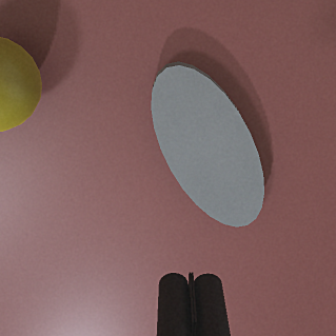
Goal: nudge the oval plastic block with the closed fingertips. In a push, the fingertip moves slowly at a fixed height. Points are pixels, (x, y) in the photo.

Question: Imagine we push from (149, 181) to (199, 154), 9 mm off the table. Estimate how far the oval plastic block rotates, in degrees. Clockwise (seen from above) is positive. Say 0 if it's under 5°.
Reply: 0
